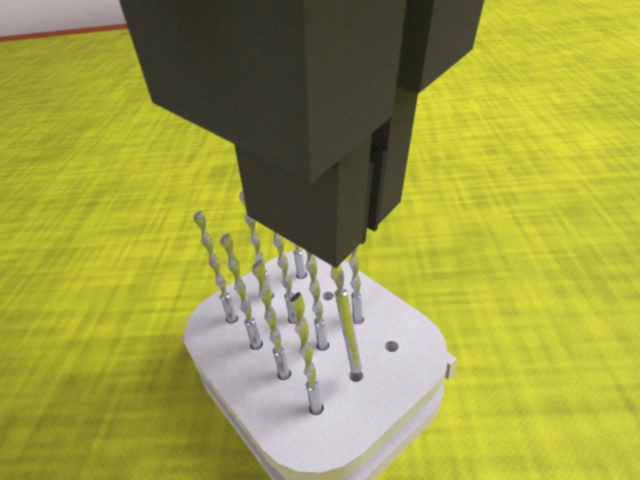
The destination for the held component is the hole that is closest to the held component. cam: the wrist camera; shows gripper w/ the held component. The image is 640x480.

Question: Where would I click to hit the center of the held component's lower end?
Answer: (356, 369)
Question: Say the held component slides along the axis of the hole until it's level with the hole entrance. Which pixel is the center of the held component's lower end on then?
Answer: (357, 384)
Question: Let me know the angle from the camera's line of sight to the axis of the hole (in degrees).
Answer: 34°
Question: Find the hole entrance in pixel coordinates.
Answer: (356, 375)
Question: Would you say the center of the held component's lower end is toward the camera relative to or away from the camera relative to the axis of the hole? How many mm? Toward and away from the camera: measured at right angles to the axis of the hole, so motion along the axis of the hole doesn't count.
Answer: toward, 2.9 mm
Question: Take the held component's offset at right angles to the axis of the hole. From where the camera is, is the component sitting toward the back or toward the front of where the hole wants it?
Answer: front
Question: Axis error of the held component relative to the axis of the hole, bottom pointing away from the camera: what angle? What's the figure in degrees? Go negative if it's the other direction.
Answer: -10
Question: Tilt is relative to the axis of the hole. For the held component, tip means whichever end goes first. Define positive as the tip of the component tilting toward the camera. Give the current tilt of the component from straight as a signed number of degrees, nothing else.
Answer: 10
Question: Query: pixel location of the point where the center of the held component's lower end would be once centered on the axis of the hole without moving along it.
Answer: (354, 360)
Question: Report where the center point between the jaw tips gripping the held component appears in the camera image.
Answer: (325, 213)
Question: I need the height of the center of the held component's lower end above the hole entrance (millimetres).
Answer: 7.2 mm
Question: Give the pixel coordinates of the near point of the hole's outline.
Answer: (356, 382)
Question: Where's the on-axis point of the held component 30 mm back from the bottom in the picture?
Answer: (337, 275)
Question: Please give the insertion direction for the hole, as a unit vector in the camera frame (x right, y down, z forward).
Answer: [0.10, 0.78, 0.62]
